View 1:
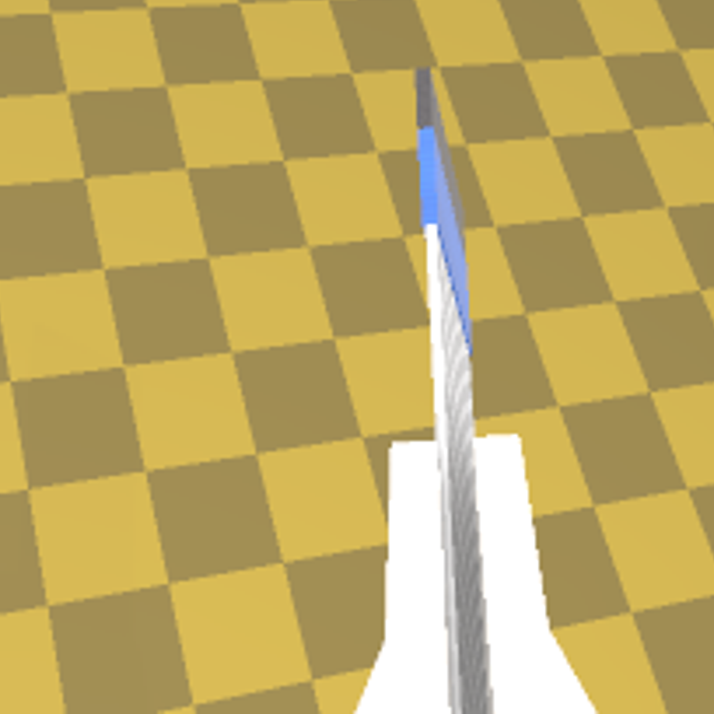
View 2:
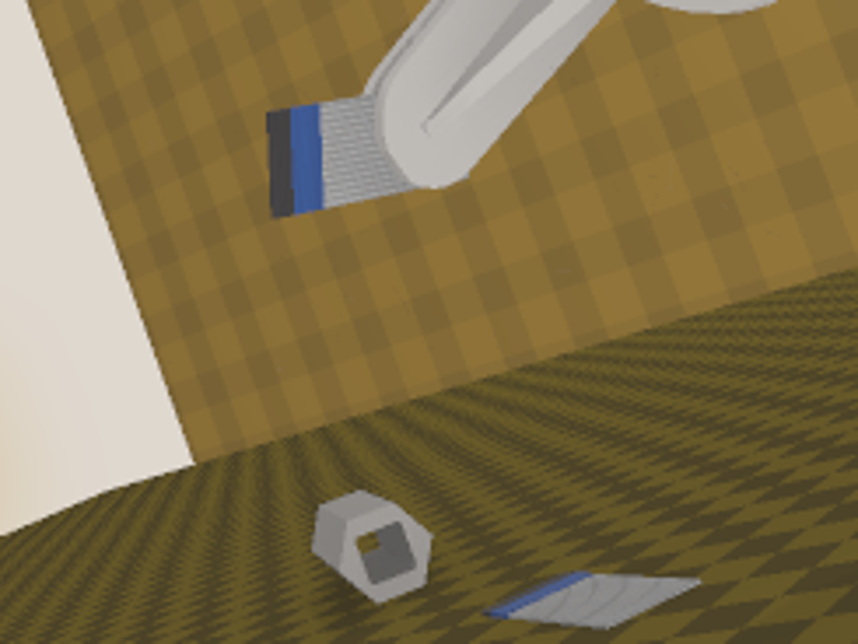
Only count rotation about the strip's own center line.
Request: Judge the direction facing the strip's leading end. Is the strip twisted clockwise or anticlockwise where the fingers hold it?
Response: clockwise
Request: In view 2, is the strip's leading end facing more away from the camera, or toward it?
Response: toward
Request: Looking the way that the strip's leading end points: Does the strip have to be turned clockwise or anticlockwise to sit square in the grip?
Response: clockwise
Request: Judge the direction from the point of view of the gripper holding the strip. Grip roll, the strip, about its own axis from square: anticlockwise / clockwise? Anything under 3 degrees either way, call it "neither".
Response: anticlockwise
